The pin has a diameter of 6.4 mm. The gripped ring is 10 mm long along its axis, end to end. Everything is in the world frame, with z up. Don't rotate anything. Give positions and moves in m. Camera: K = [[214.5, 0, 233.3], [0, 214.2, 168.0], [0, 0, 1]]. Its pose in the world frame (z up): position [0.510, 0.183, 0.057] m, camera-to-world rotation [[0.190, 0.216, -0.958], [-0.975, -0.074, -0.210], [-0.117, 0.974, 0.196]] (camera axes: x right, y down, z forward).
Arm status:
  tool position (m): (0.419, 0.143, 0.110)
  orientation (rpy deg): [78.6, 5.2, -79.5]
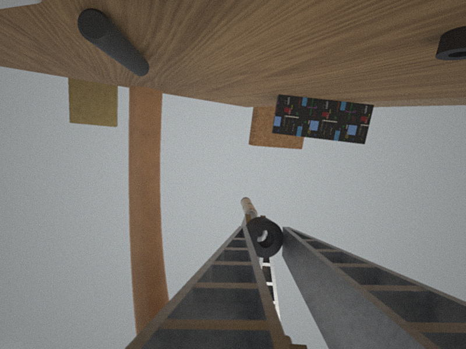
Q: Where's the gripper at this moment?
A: (0.419, 0.143, 0.110)

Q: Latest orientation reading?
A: [78.6, 5.2, -79.5]
